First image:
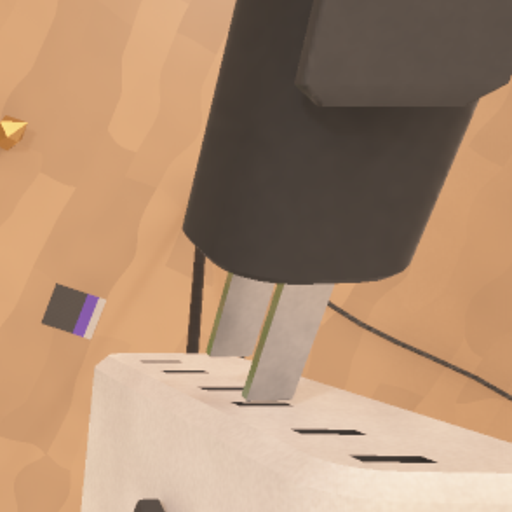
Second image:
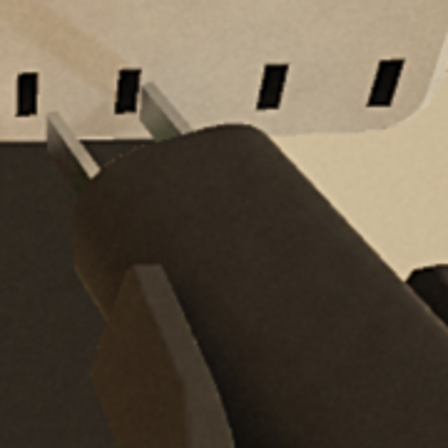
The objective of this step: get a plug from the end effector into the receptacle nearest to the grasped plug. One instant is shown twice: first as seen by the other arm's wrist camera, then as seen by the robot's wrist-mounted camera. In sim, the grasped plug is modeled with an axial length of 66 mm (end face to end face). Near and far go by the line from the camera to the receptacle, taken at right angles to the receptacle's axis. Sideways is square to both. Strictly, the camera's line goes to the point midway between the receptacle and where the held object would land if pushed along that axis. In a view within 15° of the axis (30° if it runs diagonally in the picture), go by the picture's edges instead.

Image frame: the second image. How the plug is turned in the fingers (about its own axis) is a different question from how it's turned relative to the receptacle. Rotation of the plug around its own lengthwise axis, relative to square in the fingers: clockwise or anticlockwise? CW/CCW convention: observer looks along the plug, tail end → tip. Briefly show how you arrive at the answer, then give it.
Across its tip, its midline runs from (45, 130) to (150, 98)
Square in the fingers, that would run from (46, 119) to (148, 108)
So it's rolled about 14° anticlockwise
Answer: Anticlockwise
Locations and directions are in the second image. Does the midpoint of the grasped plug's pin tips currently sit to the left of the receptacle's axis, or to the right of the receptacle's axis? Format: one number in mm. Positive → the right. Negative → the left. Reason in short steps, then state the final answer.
Tip at (97, 114), receptacle at (76, 93)
Gap along the axis ≈ 3.3 mm
Pushed straight in, it lands at (95, 98)
Its miss has a component of 18.1 px to the right
Scale that way ≈ 8.0 px/mm
Offset = 18.1 / 8.0 = 2.3 mm
Answer: 2.3
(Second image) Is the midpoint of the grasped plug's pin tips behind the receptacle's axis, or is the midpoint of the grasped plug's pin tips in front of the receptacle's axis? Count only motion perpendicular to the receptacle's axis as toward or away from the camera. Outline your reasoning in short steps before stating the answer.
The second image: tip at (97, 114), receptacle at (76, 93)
The first image: tip at (246, 376), receptacle at (243, 396)
Let g be the gap along the axis, d the offset away from the second image's camera, and s the offset to the right in the second image
s ≈ 2.3 mm
In the second image it looks 3.1 mm out along the axis: 0.62 g + 0.78 d - 0.01 s = 3.1
In the first image it looks 2.8 mm out along the axis: 0.99 g - 0.09 d - 0.14 s = 2.8
Solving: g = 3.3 mm, d = 1.4 mm
Answer: Behind
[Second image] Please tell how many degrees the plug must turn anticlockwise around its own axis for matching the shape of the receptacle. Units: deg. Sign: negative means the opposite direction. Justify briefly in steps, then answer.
Across its tip, its midline runs from (45, 130) to (150, 98)
Matched to the receptacle, that would run from (45, 127) to (149, 100)
So it's rolled about 4° anticlockwise
Answer: -4
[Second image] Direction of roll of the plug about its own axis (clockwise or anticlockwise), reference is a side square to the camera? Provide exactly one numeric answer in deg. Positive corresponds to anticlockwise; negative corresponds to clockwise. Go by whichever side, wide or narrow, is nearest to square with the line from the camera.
-26
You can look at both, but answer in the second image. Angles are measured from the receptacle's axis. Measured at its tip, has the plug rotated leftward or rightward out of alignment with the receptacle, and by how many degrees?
Leftward, 20°
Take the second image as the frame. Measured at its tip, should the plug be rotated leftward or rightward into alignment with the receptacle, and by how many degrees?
Rightward, 20°
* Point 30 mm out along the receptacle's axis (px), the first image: (275, 180)
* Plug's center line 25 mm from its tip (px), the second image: (192, 238)
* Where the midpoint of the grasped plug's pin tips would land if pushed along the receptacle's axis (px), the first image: (242, 399)
